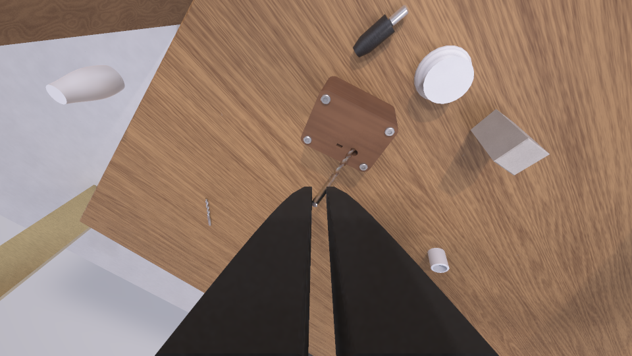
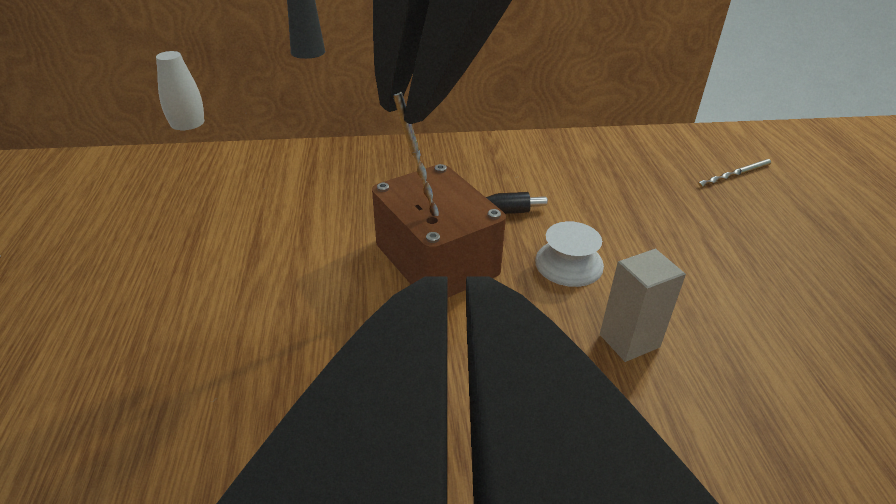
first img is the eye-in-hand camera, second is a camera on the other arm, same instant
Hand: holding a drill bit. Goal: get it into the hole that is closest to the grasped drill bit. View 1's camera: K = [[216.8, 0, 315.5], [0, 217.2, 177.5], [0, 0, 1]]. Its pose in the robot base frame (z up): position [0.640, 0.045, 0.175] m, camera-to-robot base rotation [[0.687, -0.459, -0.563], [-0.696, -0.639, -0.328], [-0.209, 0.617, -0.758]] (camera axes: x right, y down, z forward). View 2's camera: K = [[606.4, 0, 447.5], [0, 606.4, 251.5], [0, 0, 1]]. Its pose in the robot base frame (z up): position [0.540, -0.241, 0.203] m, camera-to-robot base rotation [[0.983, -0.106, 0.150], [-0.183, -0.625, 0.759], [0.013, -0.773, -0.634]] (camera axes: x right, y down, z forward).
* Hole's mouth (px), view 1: [354, 152]
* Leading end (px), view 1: [353, 149]
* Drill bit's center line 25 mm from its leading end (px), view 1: [339, 168]
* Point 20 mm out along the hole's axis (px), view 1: [351, 168]
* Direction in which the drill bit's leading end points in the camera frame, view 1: [0.48, -0.60, 0.64]
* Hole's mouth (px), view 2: [432, 220]
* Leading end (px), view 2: [435, 214]
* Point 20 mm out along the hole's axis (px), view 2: [431, 184]
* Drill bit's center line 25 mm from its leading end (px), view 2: [420, 167]
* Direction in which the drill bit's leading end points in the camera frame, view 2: [0.25, 0.81, 0.52]
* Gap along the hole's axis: 0.7 mm
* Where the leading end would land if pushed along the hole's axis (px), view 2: [435, 216]
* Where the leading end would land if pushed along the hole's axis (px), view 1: [353, 148]
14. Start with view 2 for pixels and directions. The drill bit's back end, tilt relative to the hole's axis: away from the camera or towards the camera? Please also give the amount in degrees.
7° away
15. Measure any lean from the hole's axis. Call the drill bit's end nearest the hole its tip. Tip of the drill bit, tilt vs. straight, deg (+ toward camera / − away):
7°
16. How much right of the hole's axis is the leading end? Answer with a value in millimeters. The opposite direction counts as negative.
1.4
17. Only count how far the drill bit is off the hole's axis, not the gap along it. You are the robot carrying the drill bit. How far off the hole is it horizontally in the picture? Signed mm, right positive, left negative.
+1.4 mm
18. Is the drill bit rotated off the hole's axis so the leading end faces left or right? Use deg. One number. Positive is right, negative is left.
15
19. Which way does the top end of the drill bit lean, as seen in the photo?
Left
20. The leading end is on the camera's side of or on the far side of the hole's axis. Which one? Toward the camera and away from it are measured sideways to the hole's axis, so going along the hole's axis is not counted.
Far side
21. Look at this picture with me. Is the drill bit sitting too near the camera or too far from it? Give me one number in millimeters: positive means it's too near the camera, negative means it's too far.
-3.4 mm
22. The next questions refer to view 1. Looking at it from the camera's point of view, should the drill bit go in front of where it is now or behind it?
behind
